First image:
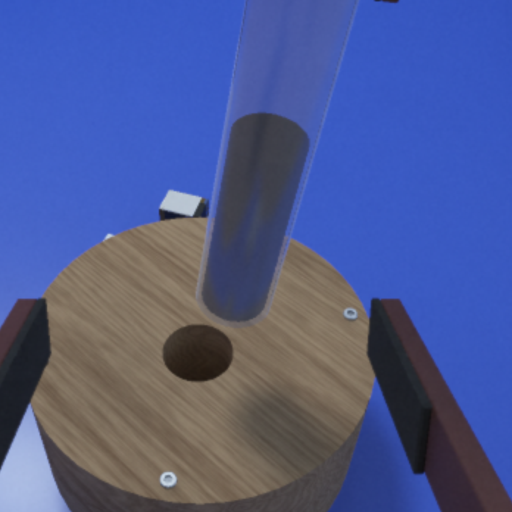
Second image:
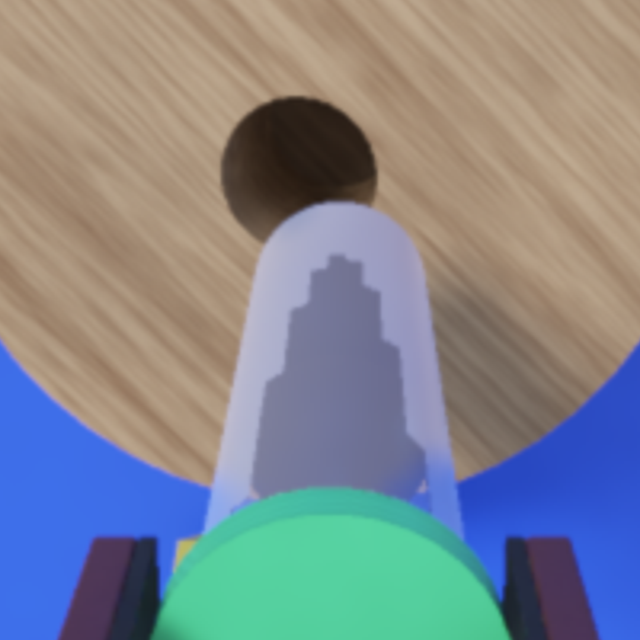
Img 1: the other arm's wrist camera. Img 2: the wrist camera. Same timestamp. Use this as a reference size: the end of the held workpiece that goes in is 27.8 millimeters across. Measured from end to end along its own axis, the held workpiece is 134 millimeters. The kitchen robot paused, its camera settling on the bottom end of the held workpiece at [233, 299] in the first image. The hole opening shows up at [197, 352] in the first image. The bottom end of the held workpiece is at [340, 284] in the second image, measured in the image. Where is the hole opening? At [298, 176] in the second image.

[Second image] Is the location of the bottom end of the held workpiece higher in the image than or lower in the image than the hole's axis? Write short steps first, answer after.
Tip at [340, 284], hole at [298, 176]
Gap along the axis ≈ 44.0 mm
Pushed straight in, it lands at [368, 222]
Its miss has a component of 43.9 px toward the bottom of the picture
Scale that way ≈ 5.29 px/mm
Offset = 43.9 / 5.29 = 8.3 mm
Answer: Lower
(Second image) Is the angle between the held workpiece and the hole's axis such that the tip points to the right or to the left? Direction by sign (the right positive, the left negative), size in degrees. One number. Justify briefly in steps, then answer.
Tip at [340, 284]
50 mm back along its center line: [337, 383]
If it were straight, that would be at [296, 382]
The difference has a component of 41.4 px to the right
At about 7.27 px/mm, that's 41.4 / 7.27 = 5.7 mm
Its back end leans asin(5.7 / 50) = 7° that way, so its tip points to the left
Answer: -7
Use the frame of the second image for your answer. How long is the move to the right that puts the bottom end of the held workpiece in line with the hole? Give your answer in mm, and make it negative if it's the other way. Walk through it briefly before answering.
Tip at [340, 284], hole at [298, 176]
Gap along the axis ≈ 44.0 mm
Pushed straight in, it lands at [368, 222]
Its miss has a component of 69.6 px to the right
Scale that way ≈ 5.31 px/mm
Offset = 69.6 / 5.31 = 13.1 mm
Answer: -13.1
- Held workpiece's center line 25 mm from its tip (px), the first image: [243, 252]
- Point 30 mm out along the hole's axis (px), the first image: [197, 306]
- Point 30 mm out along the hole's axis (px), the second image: [273, 213]
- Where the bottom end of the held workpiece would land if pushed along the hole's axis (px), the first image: [229, 368]
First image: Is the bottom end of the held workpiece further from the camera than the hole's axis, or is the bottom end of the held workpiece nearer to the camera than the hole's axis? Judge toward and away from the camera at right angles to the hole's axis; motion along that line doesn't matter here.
Nearer
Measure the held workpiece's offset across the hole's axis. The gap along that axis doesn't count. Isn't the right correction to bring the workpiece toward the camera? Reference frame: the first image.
No
